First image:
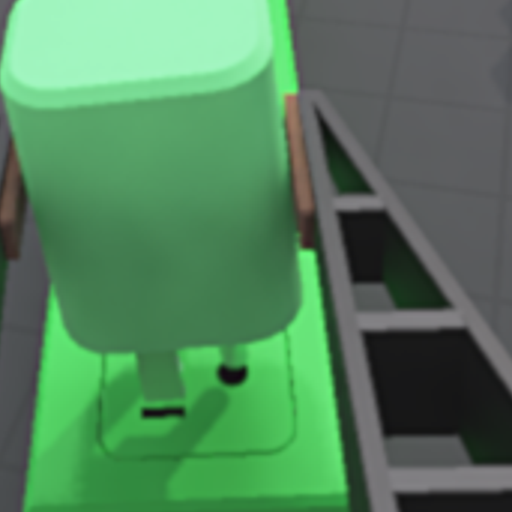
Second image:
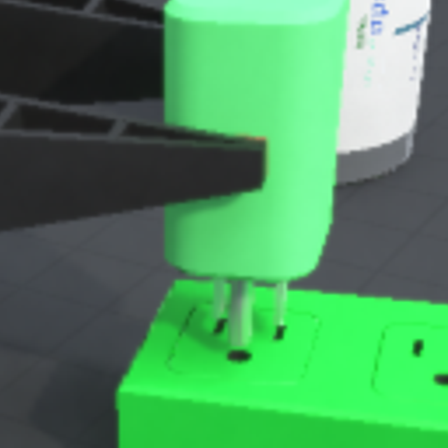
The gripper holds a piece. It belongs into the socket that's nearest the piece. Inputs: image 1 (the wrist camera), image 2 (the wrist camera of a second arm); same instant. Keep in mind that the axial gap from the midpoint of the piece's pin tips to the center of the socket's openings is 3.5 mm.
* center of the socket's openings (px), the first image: x=195, y=374
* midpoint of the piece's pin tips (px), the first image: x=198, y=359
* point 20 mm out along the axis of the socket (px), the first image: x=182, y=283
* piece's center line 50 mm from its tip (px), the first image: x=151, y=110
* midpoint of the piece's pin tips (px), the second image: x=244, y=328
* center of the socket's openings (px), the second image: x=244, y=342
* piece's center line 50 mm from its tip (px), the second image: x=256, y=78
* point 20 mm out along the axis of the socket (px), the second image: x=248, y=252
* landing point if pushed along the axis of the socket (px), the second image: x=243, y=343
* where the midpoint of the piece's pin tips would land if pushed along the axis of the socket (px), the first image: x=200, y=374
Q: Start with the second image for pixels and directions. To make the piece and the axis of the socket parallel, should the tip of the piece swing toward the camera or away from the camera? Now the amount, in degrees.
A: away, 2°
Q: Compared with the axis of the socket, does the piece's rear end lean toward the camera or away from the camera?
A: away
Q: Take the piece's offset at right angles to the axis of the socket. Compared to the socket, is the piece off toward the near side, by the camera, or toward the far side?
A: Toward the near side, 0.7 mm.
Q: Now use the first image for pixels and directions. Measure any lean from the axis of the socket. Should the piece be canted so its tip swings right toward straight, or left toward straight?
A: Left
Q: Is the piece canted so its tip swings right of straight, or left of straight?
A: Right
